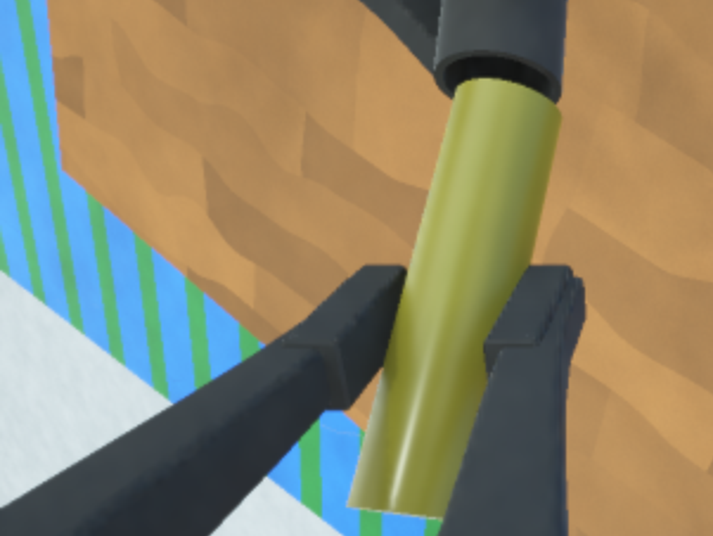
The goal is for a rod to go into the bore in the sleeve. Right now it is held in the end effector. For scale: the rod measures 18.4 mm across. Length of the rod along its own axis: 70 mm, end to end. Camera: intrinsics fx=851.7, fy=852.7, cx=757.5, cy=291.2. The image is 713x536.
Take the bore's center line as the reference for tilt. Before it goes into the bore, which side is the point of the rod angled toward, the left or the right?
It's angled toward the right.
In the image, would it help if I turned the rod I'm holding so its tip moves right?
No
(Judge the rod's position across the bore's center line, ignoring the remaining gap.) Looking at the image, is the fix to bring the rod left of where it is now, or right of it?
The fix is to bring it left.
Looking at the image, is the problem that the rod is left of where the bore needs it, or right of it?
It's right of it.
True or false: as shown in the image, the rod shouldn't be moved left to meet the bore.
False
